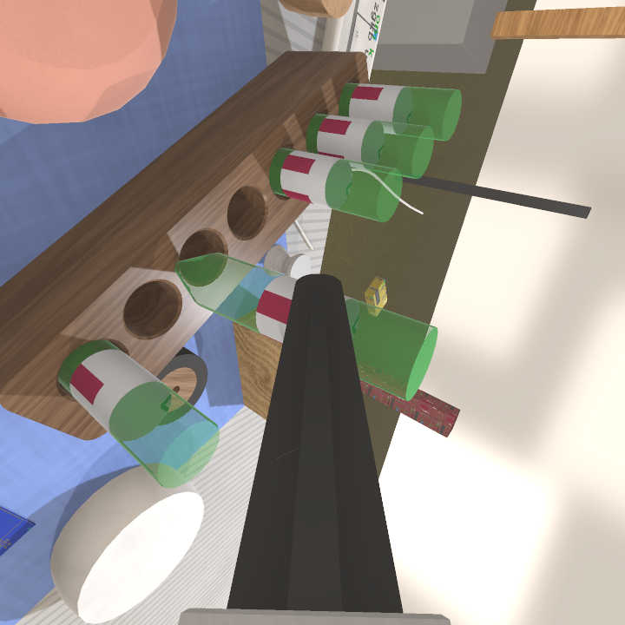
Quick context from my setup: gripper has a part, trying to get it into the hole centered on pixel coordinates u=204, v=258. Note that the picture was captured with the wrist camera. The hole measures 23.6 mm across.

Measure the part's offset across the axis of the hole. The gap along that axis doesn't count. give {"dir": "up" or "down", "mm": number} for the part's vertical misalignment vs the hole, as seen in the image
{"dir": "down", "mm": 7.8}

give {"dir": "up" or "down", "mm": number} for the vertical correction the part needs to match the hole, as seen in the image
{"dir": "up", "mm": 7.8}

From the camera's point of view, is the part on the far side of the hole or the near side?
The near side

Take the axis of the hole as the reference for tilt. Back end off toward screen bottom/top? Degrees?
Toward screen top, 2.9°

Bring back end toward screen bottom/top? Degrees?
Toward screen bottom, 2.9°

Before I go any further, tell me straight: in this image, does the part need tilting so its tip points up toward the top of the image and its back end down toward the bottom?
Yes
